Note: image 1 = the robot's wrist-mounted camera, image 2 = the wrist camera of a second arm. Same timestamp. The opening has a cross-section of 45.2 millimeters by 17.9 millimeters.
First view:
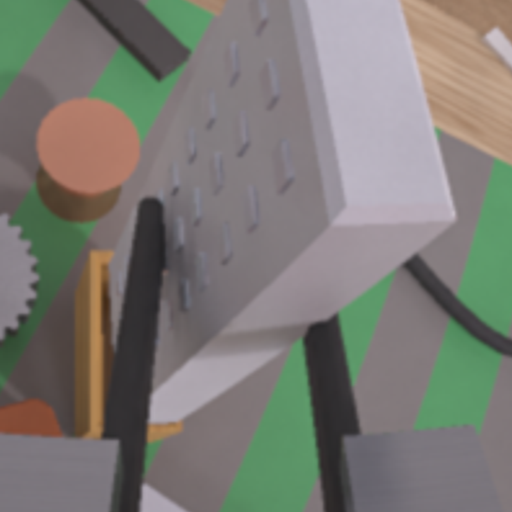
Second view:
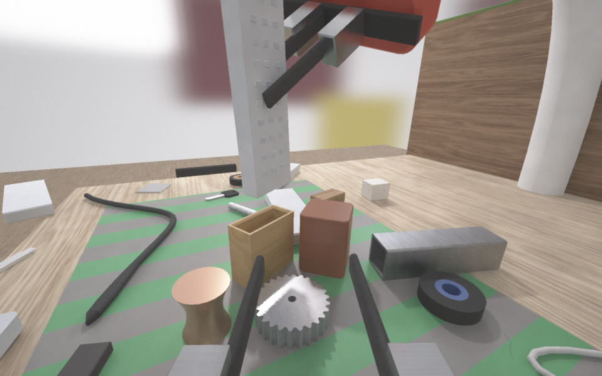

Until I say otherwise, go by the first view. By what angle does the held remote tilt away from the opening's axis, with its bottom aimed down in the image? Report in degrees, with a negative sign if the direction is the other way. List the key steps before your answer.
Bottom at (140, 343)
50 mm back along its center line: (185, 284)
If it were straight, that would be at (181, 297)
The difference has a component of 13.8 px up in the image
At about 4.94 px/mm, that's 13.8 / 4.94 = 2.8 mm
Its top leans asin(2.8 / 50) = 3° that way, so its bottom points down in the image
=> 3
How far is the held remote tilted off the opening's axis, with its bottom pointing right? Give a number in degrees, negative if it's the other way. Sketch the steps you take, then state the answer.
Bottom at (140, 343)
50 mm back along its center line: (185, 284)
If it were straight, that would be at (181, 297)
The difference has a component of 4.5 px right
At about 5.15 px/mm, that's 4.5 / 5.15 = 0.9 mm
Its top leans asin(0.9 / 50) = 1° that way, so its bottom points left
=> -1
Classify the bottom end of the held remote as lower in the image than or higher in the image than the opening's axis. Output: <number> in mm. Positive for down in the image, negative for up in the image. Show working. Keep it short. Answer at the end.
Bottom at (140, 343), opening at (134, 340)
Gap along the axis ≈ 24.2 mm
Pushed straight in, it lands at (126, 358)
Its miss has a component of 18.6 px down in the image
Scale that way ≈ 3.49 px/mm
Offset = 18.6 / 3.49 = 5.3 mm
=> 5.3
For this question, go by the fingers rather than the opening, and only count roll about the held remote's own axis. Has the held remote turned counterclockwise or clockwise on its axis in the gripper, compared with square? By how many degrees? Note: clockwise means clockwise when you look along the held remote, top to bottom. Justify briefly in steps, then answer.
Across its bottom, its midline runs from (117, 343) to (162, 342)
Square in the fingers, that would run from (117, 341) to (162, 344)
So it's rolled about 5° counterclockwise
=> Counterclockwise, 5 degrees
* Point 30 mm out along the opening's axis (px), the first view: (153, 318)
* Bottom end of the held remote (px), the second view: (268, 188)
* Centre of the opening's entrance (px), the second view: (262, 217)
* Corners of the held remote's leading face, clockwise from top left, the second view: (246, 195), (278, 180), (288, 182), (257, 198)
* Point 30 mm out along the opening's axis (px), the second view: (261, 182)
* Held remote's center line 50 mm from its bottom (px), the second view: (263, 124)
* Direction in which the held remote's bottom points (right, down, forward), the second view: [0.03, 0.93, 0.36]
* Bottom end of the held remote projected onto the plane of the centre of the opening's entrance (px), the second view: (269, 216)
